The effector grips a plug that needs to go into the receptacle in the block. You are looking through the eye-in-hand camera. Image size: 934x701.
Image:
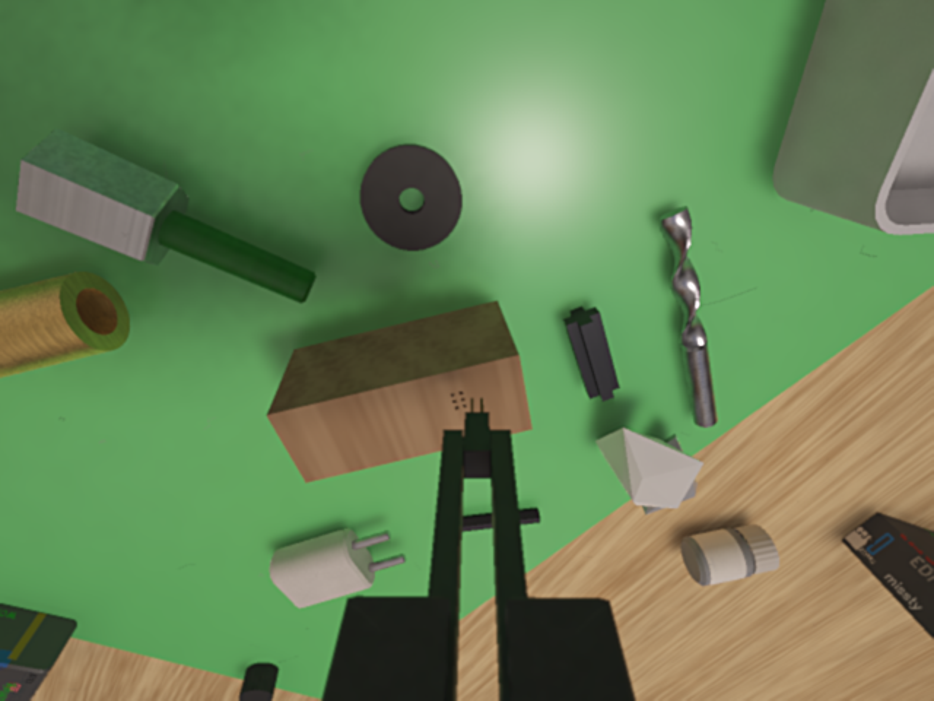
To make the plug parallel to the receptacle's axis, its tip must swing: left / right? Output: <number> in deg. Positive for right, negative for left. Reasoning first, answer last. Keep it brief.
Tip at (477, 406)
20 mm back along its center line: (477, 460)
If it were straight, that would be at (488, 461)
The difference has a component of 10.9 px left
At about 4.38 px/mm, that's 10.9 / 4.38 = 2.5 mm
Its back end leans asin(2.5 / 20) = 7° that way, so its tip points right
Answer: -7
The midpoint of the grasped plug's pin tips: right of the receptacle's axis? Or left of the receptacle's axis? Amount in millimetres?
right, 4.7 mm
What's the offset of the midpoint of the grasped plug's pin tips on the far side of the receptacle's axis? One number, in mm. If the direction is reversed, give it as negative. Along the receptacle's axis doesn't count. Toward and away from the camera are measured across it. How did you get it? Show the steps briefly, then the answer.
Tip at (477, 406), receptacle at (458, 400)
Gap along the axis ≈ 13.6 mm
Pushed straight in, it lands at (470, 377)
Its miss has a component of 20.5 px towards the camera
Scale that way ≈ 2.72 px/mm
Offset = 20.5 / 2.72 = 7.5 mm
Answer: -7.5
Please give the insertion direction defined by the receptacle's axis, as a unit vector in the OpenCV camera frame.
[-0.11, -0.52, 0.85]
